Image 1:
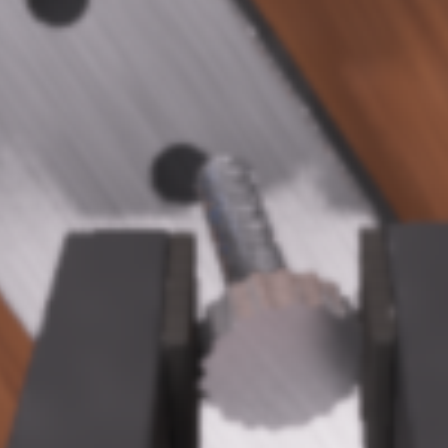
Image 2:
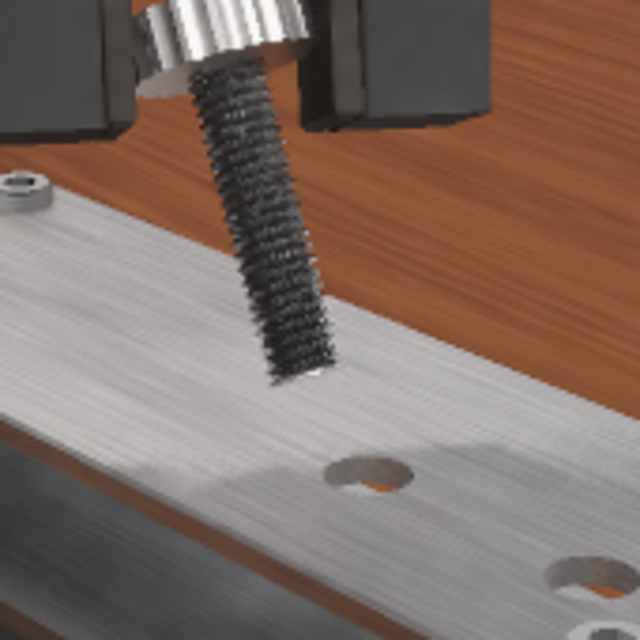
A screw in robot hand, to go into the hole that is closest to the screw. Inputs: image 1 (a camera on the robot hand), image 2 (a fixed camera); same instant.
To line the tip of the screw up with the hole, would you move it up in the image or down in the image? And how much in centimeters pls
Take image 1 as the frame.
0.06 cm down
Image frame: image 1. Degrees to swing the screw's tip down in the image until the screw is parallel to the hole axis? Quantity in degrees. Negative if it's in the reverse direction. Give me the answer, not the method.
27
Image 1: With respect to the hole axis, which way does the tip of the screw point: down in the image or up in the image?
Up
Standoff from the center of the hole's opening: 0.79 cm
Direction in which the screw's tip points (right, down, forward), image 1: [-0.18, -0.66, 0.73]
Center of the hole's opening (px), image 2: [367, 474]
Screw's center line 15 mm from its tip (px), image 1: [255, 276]
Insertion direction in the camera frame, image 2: [0.00, 0.92, 0.40]
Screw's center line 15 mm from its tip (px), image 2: [253, 177]
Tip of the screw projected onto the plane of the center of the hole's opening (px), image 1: [227, 170]
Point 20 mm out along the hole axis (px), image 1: [169, 205]
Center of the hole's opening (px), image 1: [181, 175]
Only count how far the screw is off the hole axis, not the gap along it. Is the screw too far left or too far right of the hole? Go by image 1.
right
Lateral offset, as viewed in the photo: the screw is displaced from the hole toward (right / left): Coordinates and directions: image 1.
Right
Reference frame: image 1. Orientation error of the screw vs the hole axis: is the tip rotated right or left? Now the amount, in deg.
12 degrees left
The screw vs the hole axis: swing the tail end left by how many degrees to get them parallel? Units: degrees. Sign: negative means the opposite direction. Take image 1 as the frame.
12
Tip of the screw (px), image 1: [225, 180]
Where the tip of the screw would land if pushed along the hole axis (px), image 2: [306, 481]
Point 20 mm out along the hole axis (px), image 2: [372, 213]
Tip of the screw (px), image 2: [307, 380]
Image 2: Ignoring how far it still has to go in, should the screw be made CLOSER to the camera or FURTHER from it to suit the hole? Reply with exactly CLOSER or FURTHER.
FURTHER
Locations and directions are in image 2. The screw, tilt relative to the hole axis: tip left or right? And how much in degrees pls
16 degrees right
